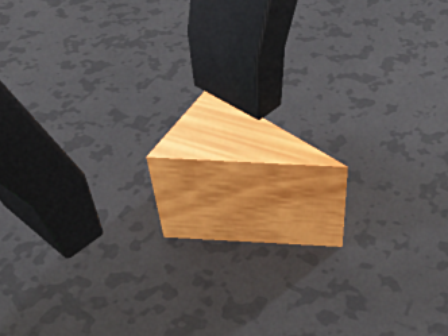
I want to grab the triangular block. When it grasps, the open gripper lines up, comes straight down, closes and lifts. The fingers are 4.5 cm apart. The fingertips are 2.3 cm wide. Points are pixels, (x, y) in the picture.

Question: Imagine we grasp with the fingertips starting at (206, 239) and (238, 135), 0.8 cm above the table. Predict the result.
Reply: It's held firmly, and lifts cleanly.
